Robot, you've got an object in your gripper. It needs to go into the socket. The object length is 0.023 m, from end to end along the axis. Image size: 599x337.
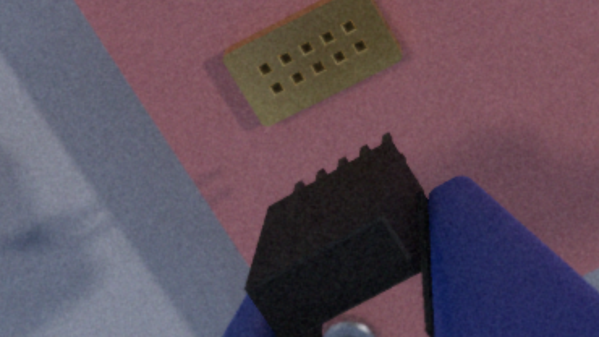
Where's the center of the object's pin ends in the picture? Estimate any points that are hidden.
(350, 171)
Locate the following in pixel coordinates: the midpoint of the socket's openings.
(312, 58)
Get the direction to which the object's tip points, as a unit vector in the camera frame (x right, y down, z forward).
[0.05, -0.29, 0.96]
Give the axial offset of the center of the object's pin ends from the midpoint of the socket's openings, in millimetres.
13 mm
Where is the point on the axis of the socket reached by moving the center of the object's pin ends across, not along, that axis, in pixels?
(307, 109)
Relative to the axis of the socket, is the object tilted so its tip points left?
No
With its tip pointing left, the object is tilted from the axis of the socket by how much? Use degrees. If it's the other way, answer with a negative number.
-3.3
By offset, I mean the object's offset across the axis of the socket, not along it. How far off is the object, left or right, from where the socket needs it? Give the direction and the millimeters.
5 mm right
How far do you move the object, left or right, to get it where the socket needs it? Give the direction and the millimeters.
5 mm left
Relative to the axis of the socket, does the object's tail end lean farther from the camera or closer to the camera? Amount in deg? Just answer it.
Closer, 3.9°
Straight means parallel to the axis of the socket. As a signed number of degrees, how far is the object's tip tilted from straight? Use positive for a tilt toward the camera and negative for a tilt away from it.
-3.9°
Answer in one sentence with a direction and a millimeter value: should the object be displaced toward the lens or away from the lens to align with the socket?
It should be displaced 6 mm toward the lens.
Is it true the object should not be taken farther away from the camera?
Yes
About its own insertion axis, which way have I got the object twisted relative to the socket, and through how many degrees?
Counterclockwise, through 3.2 degrees.
